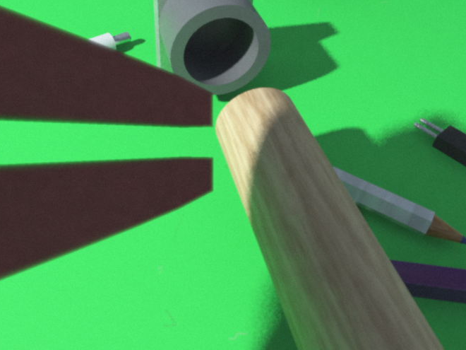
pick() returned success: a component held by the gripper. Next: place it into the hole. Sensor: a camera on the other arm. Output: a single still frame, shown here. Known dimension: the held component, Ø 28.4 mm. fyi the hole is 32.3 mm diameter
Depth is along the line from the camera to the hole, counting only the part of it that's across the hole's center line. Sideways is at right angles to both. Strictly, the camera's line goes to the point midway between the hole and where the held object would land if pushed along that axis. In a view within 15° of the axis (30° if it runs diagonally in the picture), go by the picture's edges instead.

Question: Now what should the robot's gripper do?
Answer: It's lined up and straight, so slide it straight in.

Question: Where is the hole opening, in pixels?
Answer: (221, 53)

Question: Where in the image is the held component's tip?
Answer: (253, 117)

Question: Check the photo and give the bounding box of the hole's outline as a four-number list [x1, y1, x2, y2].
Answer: [183, 17, 258, 85]

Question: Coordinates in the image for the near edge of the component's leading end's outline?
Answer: (241, 94)

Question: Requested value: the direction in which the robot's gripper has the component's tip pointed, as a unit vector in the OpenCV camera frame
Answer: [-0.25, -0.67, 0.70]

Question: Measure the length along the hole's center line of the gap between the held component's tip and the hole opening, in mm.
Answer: 41.8 mm

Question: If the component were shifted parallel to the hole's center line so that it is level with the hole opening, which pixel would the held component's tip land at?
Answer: (221, 52)
